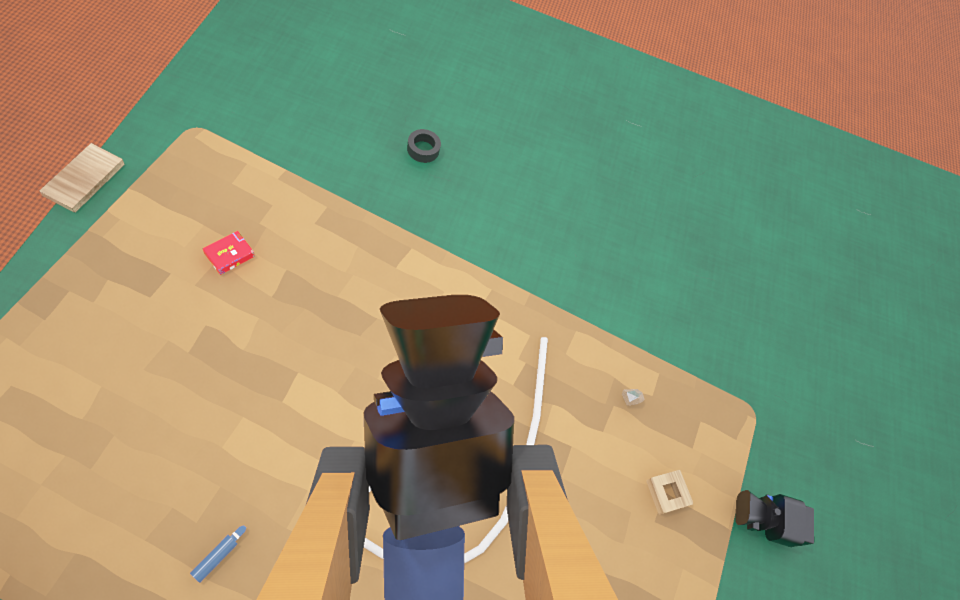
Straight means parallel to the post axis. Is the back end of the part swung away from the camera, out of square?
No
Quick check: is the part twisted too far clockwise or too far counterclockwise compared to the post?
counterclockwise
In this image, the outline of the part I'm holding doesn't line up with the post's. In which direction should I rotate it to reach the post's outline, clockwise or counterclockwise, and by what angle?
Clockwise, 19.4°.
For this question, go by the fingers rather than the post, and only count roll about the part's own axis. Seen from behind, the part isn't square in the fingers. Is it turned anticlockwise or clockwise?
anticlockwise
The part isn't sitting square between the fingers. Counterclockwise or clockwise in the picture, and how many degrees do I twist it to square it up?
Clockwise, 19.4°
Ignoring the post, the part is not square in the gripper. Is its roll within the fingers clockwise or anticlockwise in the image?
Anticlockwise
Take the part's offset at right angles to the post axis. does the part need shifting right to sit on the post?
no
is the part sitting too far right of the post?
yes
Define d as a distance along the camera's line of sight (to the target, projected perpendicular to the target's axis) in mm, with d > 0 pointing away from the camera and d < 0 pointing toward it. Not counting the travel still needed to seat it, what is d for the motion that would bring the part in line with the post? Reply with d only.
3.2
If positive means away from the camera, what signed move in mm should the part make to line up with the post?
+3.2 mm
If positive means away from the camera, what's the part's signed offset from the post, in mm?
-3.2 mm
